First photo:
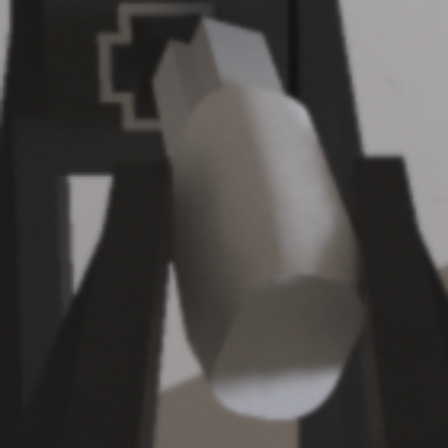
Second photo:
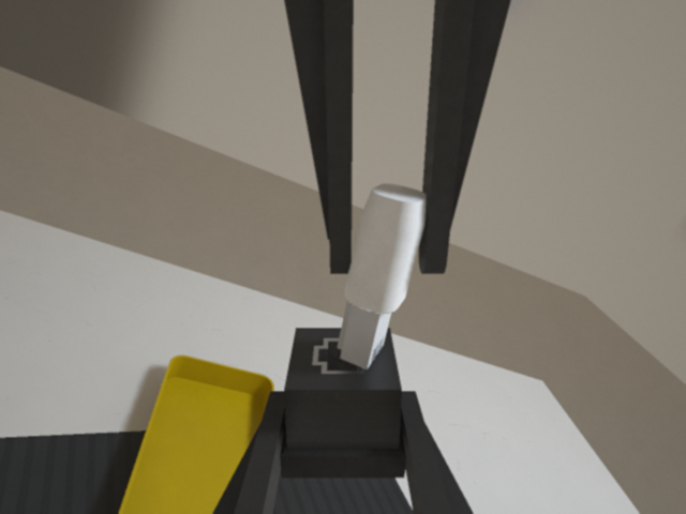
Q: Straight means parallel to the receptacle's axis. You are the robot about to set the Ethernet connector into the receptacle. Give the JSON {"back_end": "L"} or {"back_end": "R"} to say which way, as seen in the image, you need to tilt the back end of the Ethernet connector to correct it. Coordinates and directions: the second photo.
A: {"back_end": "L"}
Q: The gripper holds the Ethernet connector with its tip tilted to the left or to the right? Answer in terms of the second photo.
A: The tip is tilted to the left.
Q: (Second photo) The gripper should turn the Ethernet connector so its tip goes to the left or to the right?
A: So the tip goes to the right.
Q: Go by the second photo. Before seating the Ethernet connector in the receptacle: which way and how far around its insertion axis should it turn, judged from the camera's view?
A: counterclockwise 23.0°
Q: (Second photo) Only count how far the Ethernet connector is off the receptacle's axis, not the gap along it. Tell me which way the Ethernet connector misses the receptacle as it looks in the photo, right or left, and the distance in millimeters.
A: Right, 5 millimeters
